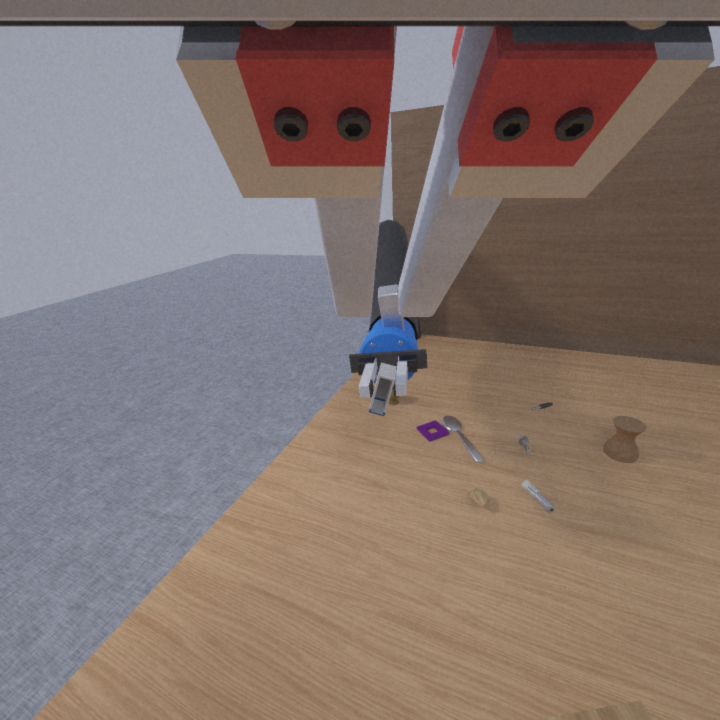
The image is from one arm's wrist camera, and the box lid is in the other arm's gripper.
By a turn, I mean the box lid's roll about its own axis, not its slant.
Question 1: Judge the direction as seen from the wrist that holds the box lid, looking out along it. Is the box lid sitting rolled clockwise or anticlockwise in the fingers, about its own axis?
anticlockwise

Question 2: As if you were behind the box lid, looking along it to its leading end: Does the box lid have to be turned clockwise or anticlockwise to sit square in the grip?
clockwise

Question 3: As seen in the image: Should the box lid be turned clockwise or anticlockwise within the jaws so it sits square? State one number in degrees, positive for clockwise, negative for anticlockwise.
-20

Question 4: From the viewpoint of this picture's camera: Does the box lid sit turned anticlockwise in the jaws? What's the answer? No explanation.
no
